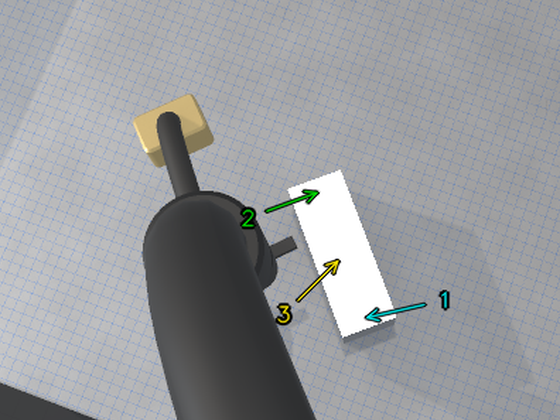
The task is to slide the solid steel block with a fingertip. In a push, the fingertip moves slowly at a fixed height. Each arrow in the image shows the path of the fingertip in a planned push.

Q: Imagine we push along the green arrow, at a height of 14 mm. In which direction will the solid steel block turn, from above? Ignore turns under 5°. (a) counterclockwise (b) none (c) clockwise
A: c
